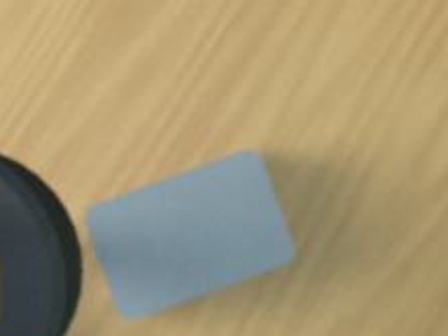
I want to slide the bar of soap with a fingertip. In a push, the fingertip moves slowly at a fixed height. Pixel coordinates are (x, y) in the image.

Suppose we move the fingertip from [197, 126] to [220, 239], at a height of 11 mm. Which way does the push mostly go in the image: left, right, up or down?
down

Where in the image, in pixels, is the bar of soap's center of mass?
[188, 233]

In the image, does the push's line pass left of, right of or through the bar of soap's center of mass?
Right of it

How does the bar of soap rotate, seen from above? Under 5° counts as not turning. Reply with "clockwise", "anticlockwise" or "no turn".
clockwise
